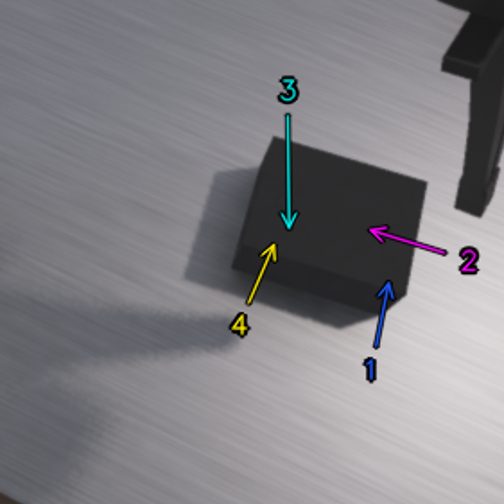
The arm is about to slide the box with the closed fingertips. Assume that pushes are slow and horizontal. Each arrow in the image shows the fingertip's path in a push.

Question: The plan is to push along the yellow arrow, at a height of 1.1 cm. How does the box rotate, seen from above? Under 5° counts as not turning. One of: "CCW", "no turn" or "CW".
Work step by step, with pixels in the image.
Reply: The push goes from [248, 303] to [273, 244].
In the image, it goes mostly up.
The center of mass is at [327, 226]. Projected to the push's height, it's at [323, 231].
The push's line passes left of the center of mass.
Pushing up, left of the center of mass, turns it clockwise.
Answer: CW
